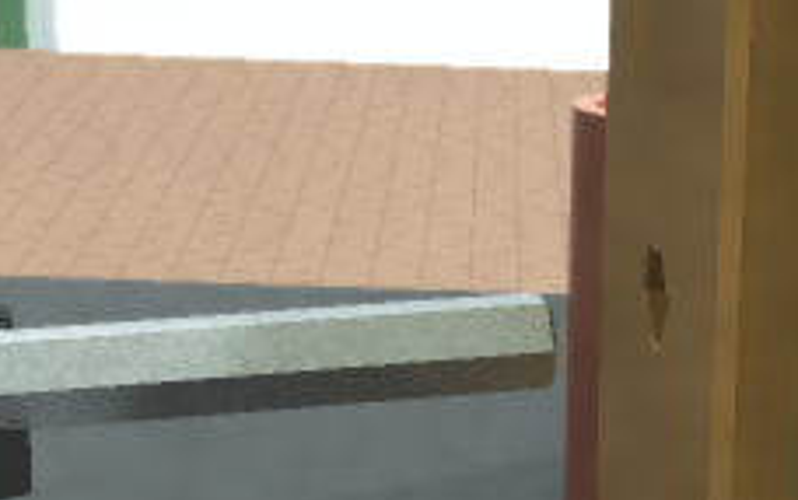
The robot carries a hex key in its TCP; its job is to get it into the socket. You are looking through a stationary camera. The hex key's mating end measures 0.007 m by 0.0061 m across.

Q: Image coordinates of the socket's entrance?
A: (654, 298)
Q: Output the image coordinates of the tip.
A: (547, 339)
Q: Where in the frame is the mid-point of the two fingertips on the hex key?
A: (19, 393)
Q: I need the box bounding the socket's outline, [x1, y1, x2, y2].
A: [643, 251, 665, 346]
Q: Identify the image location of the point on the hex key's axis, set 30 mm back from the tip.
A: (118, 372)
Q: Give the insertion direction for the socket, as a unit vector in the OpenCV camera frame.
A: [0.96, -0.05, 0.26]
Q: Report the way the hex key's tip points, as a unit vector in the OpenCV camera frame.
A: [0.95, -0.11, 0.30]
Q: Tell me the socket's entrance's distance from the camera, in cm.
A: 22.3 cm
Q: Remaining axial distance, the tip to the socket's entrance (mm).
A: 8 mm
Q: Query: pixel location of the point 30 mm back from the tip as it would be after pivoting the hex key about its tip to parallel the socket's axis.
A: (114, 345)
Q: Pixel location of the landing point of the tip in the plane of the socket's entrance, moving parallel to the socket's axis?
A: (652, 338)
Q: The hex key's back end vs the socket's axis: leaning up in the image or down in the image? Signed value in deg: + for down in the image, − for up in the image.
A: +3
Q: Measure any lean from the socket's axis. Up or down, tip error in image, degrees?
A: Up 3°
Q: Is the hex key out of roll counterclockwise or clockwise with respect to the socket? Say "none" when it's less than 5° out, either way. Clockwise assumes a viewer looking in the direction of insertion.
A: none
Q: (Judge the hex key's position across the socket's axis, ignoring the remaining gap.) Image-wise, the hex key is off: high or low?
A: Low
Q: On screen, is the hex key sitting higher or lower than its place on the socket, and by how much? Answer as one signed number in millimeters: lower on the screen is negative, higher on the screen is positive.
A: -3 mm
